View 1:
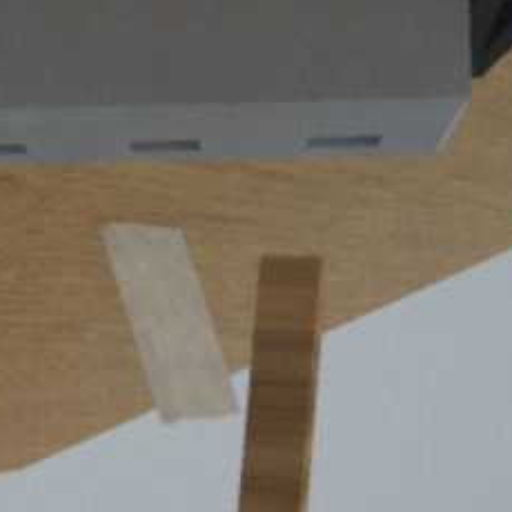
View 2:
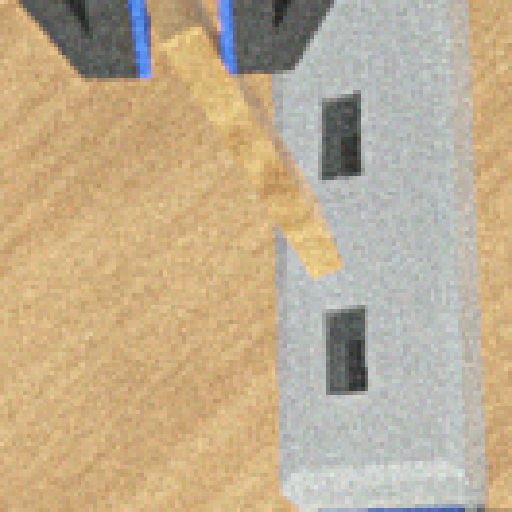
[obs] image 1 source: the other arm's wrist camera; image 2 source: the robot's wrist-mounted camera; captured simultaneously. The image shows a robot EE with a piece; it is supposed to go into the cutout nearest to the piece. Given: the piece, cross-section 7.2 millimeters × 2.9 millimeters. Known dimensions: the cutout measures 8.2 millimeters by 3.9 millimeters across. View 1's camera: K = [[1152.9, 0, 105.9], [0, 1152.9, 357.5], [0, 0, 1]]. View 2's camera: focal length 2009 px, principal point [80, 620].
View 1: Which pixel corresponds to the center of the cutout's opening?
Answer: [343, 142]

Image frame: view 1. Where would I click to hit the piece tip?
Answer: [294, 257]

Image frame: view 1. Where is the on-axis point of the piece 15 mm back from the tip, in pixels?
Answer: [282, 388]

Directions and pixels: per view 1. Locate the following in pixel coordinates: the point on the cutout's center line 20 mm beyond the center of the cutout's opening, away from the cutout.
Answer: [346, 313]

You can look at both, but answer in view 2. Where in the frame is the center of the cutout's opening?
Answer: [345, 349]

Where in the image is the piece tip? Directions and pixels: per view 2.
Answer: [315, 238]

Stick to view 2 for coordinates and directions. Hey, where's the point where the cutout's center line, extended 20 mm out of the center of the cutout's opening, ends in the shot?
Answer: [296, 280]

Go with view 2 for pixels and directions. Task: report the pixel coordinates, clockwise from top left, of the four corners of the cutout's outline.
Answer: [323, 309], [365, 304], [367, 391], [326, 395]

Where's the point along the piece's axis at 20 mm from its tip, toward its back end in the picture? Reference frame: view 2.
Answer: [248, 129]

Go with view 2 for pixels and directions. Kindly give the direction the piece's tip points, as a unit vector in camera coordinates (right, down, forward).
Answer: [0.36, 0.25, 0.90]

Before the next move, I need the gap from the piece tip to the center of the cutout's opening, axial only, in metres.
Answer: 0.0136

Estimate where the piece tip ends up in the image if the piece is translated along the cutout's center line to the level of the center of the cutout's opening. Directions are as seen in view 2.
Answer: [347, 288]

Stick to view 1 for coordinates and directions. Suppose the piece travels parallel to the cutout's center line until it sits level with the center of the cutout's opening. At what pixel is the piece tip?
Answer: [292, 142]

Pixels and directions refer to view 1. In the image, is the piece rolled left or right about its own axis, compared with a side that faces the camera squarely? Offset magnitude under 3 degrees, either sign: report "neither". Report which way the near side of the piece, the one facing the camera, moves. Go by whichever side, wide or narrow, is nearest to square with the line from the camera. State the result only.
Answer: Left

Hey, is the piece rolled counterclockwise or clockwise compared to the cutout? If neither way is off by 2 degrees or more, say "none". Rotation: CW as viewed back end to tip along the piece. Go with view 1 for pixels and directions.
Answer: Counterclockwise

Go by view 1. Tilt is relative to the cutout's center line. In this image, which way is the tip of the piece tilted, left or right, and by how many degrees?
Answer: Right, 5.5 degrees

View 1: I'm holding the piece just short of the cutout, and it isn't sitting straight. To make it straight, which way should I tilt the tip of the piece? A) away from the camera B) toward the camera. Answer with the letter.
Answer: A

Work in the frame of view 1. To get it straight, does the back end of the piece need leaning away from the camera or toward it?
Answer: Toward the camera

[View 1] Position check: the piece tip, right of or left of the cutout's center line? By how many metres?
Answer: 0.0058 m left

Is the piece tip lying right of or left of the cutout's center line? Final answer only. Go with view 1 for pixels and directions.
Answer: Left
